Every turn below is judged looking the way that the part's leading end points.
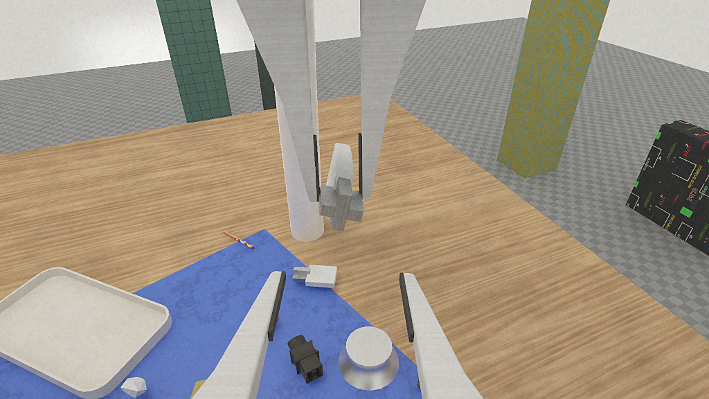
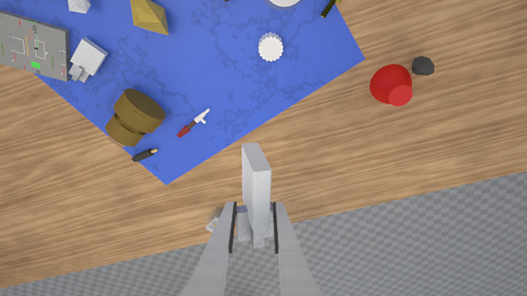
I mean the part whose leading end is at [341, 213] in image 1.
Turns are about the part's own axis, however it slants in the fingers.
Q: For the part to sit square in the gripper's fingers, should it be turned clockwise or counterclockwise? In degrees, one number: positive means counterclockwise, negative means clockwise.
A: -14
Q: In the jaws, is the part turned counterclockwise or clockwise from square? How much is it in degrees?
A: 14° counterclockwise
